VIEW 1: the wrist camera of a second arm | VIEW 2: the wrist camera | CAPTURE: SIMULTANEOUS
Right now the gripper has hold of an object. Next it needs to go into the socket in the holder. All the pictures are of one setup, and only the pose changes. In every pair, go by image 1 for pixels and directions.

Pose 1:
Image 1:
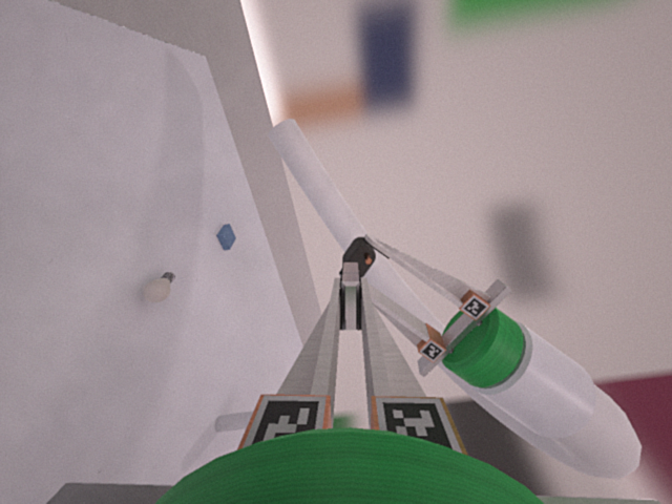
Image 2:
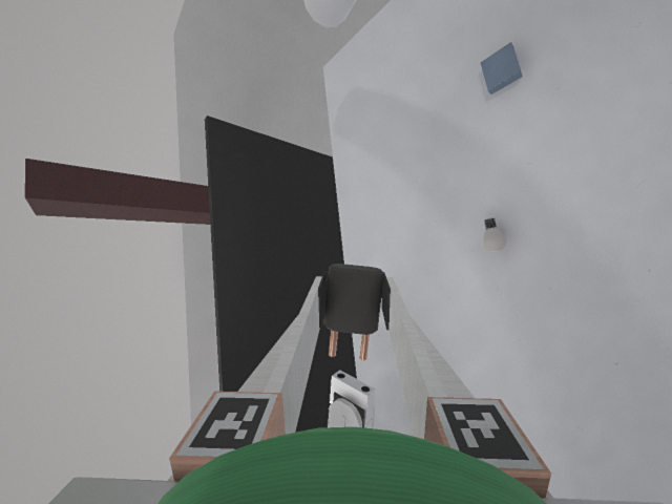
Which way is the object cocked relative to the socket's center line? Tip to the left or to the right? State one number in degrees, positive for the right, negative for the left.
2

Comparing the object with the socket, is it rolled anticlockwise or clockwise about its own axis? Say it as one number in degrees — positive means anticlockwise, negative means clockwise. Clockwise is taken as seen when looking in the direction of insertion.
34

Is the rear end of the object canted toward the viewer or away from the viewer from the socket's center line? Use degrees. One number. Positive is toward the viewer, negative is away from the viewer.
1

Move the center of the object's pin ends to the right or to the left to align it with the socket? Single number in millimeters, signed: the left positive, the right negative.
8

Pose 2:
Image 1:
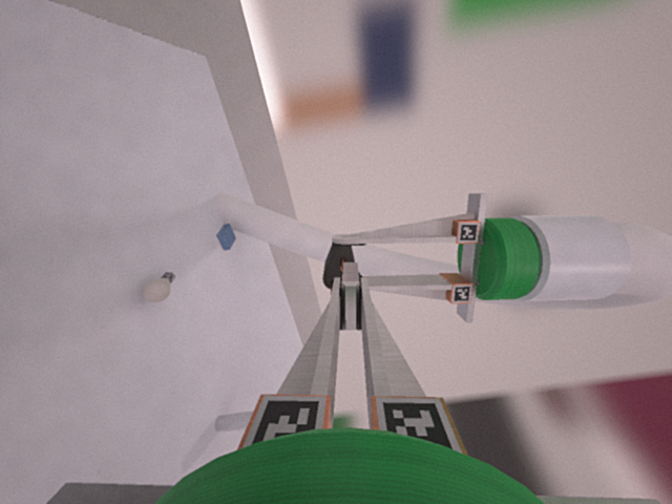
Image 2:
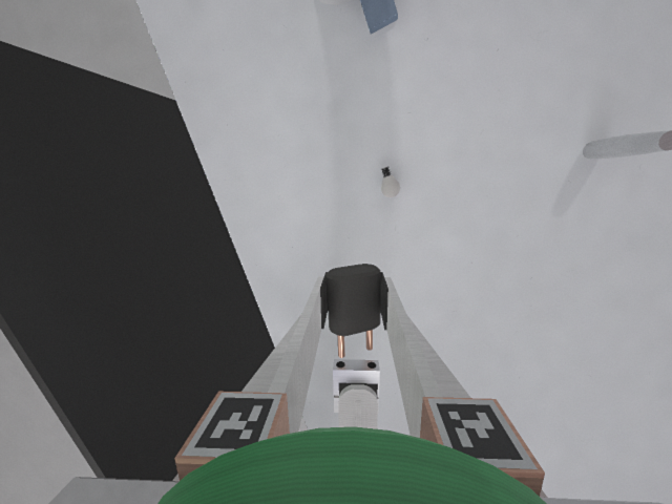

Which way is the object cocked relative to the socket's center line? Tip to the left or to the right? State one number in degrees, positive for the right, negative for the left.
3

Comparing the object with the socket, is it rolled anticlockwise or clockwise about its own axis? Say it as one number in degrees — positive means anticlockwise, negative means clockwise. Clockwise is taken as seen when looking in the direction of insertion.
22

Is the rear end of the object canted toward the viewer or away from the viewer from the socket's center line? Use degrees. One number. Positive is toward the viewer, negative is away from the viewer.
2

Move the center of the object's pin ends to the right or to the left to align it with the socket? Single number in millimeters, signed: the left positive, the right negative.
-8

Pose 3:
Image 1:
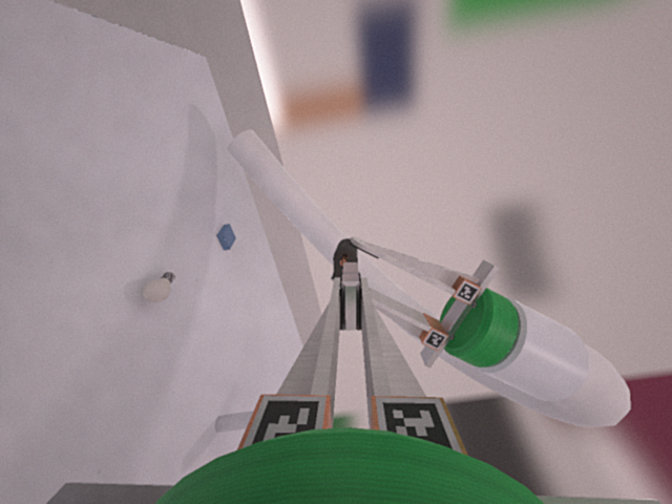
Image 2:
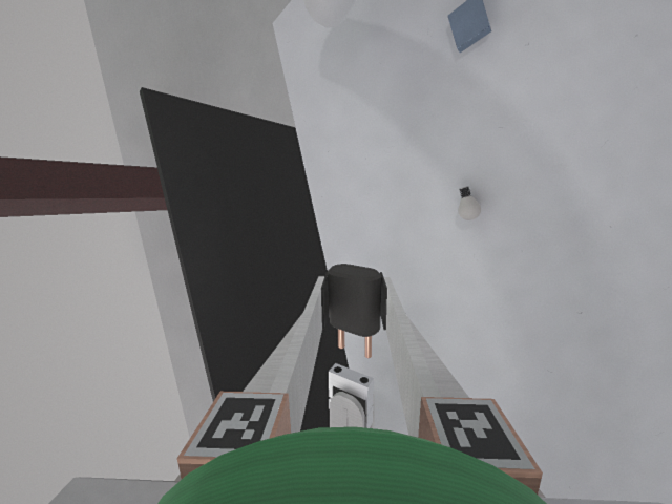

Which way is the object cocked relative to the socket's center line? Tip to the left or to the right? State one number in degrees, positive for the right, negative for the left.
-3

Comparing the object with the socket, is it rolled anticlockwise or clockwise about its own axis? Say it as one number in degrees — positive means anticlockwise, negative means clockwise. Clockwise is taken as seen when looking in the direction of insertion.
-1

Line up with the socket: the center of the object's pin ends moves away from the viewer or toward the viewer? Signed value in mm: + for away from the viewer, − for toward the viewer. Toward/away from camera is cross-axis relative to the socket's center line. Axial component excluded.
0

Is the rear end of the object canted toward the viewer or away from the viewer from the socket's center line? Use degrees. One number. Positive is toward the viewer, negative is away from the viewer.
0

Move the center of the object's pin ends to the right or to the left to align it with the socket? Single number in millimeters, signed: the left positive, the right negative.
-5
